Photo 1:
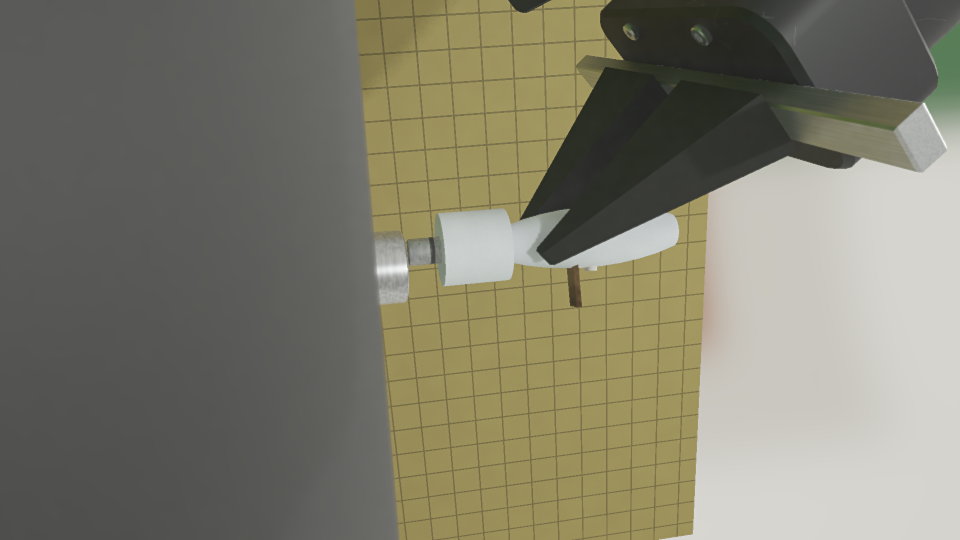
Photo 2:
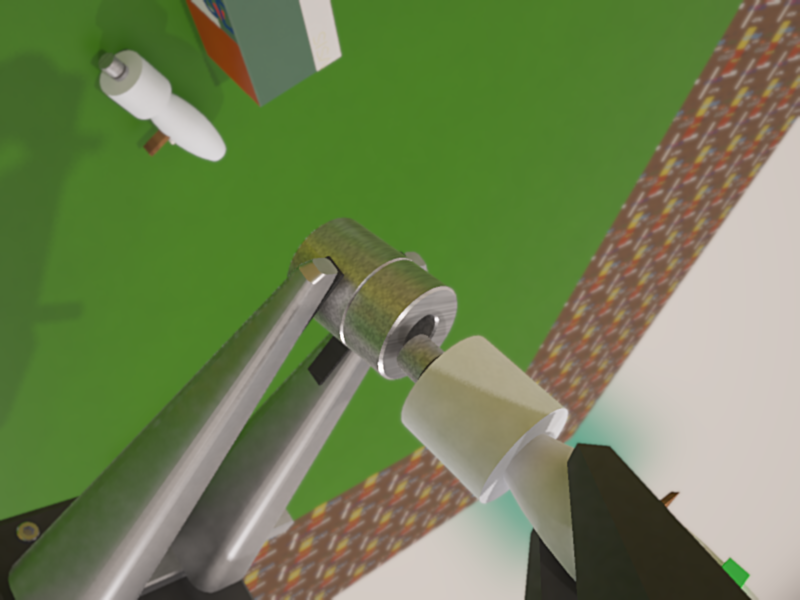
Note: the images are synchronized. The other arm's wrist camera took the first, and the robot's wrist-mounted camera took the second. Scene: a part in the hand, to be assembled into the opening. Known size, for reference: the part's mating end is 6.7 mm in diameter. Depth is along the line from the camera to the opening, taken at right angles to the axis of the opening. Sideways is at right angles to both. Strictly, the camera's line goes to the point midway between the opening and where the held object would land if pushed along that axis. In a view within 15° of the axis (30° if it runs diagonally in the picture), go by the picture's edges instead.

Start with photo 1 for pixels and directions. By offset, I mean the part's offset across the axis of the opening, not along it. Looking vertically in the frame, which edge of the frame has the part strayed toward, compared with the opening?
The top edge
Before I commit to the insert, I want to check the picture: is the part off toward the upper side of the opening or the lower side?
It's off toward the upper side in the picture.
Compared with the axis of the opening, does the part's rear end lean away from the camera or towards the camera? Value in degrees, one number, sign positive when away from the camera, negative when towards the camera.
-5
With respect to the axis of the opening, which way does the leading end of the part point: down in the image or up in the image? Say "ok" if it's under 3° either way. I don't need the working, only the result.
ok
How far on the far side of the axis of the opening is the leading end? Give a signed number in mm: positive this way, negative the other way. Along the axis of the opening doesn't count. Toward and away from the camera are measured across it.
-1.4
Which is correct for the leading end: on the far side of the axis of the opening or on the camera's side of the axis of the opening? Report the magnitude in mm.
Camera's side, 1.4 mm
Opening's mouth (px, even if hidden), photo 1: (402, 266)
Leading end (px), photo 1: (408, 252)
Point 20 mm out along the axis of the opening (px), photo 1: (479, 260)
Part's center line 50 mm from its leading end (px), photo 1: (598, 236)
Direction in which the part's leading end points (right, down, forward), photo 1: [-0.98, 0.09, -0.18]
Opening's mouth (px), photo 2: (420, 335)
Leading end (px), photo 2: (411, 350)
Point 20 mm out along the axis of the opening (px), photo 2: (515, 408)
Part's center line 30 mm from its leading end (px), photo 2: (552, 482)
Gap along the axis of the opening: 1.4 mm
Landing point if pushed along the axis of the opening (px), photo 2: (405, 345)
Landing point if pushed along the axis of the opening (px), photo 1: (402, 253)
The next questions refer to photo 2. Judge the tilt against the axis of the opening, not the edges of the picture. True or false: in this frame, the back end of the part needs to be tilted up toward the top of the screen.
True
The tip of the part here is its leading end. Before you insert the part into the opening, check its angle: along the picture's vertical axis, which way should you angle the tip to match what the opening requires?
Down
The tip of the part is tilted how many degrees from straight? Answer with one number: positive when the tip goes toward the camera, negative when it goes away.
+2°
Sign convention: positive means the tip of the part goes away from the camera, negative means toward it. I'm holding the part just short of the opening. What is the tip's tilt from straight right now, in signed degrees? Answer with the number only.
-2
